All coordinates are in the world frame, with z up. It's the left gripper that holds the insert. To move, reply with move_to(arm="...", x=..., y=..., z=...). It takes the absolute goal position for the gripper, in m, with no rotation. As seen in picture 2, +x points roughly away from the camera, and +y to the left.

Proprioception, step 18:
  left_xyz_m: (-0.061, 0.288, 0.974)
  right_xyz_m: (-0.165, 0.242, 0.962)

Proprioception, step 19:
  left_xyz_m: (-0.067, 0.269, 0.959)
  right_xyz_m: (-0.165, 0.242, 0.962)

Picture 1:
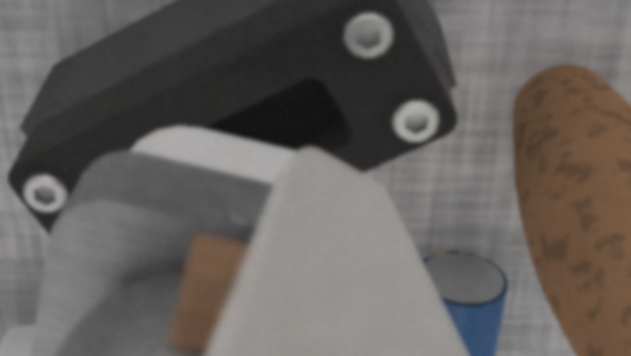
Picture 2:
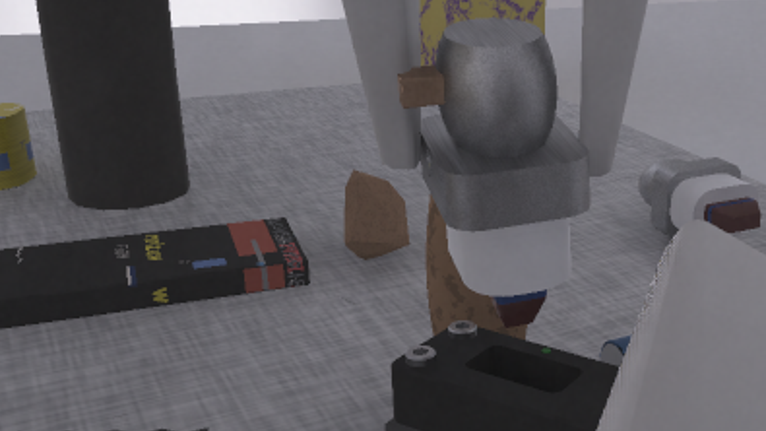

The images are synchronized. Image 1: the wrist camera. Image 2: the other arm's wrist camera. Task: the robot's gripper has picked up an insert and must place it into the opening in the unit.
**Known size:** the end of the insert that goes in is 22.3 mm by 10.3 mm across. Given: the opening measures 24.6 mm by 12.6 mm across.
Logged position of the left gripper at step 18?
(-0.061, 0.288, 0.974)
